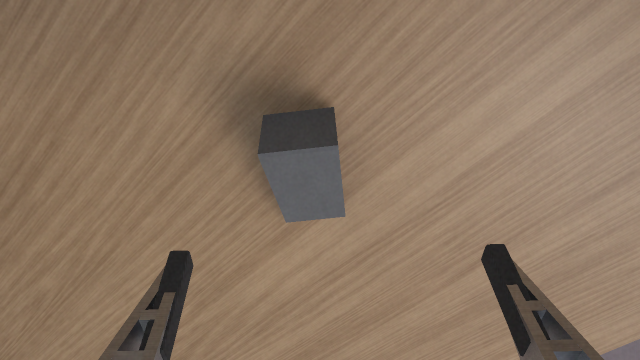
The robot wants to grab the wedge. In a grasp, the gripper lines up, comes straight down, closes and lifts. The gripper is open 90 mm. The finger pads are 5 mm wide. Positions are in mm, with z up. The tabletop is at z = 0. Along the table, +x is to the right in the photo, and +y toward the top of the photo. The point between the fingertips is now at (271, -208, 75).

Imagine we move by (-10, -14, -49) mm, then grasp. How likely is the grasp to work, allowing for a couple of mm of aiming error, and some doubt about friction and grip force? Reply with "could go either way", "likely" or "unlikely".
unlikely

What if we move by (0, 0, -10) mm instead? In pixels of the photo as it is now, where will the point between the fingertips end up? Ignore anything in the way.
(336, 231)

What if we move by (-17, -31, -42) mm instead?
(289, 231)

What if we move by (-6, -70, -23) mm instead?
(318, 321)

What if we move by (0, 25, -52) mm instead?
(331, 101)

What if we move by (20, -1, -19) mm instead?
(391, 212)

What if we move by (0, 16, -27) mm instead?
(334, 161)

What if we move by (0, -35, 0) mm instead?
(335, 320)
